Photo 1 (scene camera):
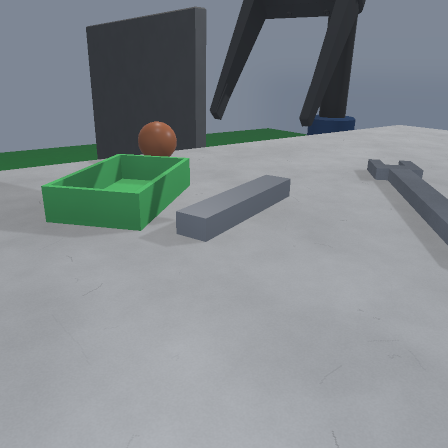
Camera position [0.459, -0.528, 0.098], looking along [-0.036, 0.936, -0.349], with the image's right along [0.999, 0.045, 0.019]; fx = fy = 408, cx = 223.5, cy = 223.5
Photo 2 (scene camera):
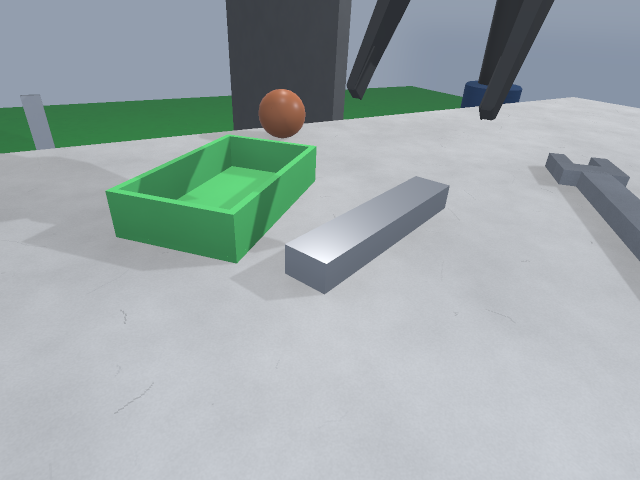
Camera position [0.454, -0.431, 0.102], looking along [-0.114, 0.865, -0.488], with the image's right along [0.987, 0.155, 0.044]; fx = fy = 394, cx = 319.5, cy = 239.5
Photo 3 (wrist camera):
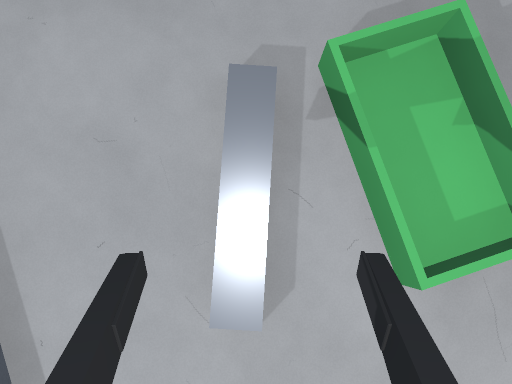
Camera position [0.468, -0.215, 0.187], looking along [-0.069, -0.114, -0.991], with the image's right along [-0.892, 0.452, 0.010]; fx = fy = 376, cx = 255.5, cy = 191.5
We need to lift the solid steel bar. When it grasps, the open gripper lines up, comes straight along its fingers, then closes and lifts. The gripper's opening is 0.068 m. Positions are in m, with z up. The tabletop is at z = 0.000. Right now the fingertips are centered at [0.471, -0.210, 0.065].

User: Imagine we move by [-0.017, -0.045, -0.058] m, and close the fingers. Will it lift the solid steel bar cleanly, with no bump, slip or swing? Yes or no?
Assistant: Yes

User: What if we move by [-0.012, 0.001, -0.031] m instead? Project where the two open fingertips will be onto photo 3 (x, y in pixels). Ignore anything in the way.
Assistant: [194, 246] and [363, 246]
